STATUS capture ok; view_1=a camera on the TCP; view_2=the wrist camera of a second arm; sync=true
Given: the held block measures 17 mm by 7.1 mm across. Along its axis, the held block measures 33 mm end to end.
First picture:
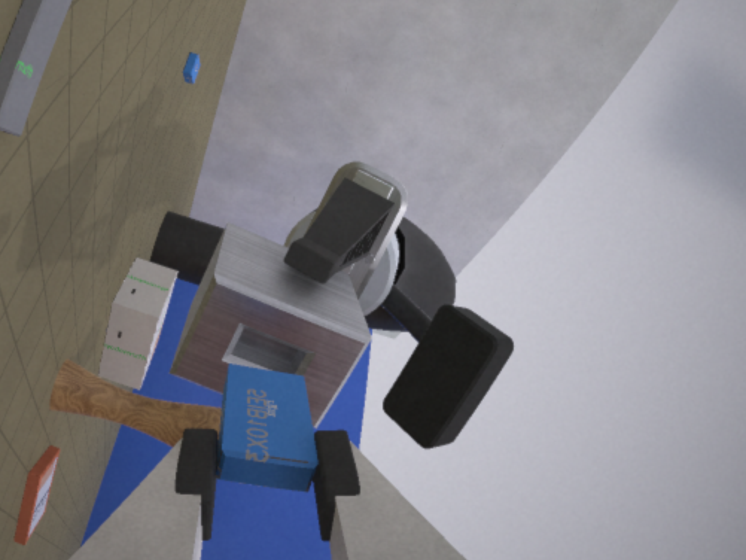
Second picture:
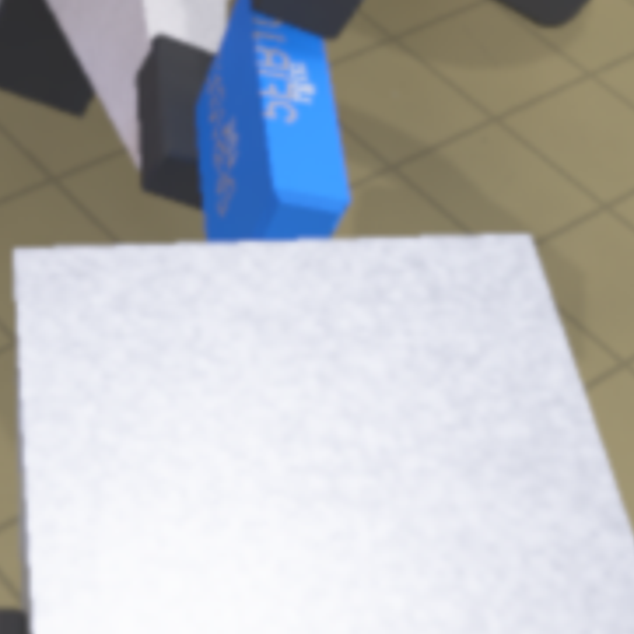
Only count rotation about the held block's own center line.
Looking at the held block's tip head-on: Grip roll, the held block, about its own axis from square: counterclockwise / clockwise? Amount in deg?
Counterclockwise, 10 degrees
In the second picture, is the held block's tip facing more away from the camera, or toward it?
Toward
